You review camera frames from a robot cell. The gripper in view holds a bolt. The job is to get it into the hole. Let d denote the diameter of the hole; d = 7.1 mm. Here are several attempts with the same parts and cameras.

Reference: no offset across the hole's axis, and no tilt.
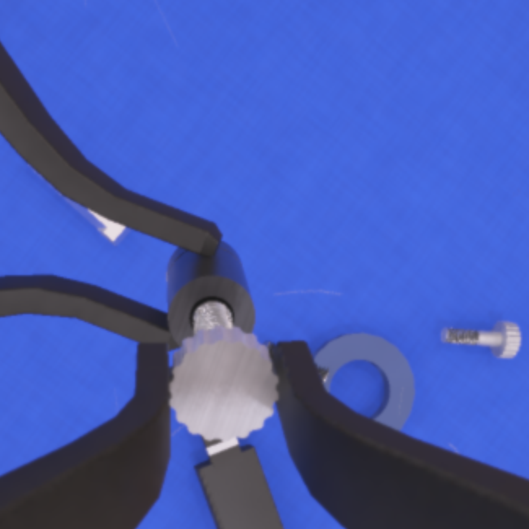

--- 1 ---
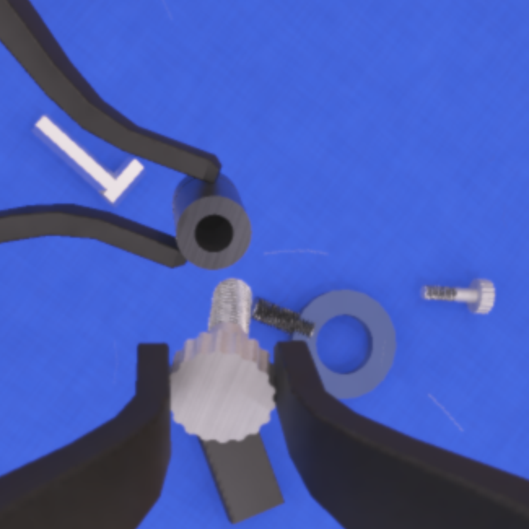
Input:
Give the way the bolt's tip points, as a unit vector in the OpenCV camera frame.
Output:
[0.10, -0.52, 0.85]

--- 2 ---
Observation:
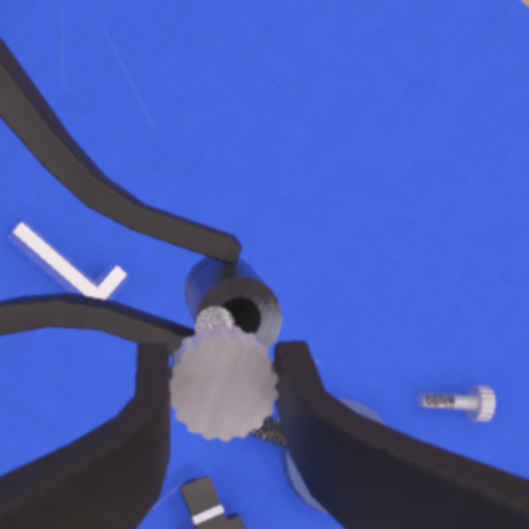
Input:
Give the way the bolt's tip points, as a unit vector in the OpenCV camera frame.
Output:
[-0.01, -0.33, 0.94]

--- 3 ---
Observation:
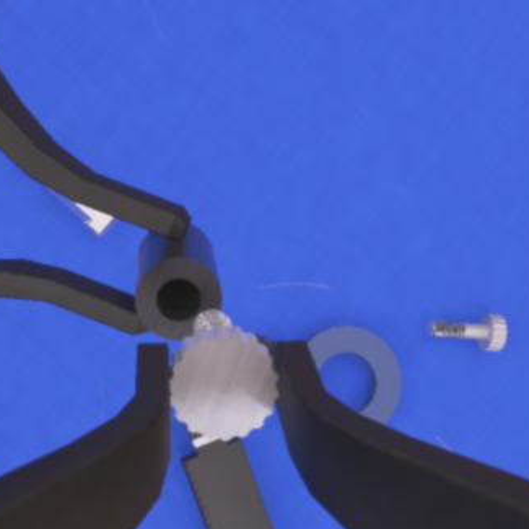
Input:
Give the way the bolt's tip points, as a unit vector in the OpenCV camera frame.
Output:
[-0.03, -0.31, 0.95]
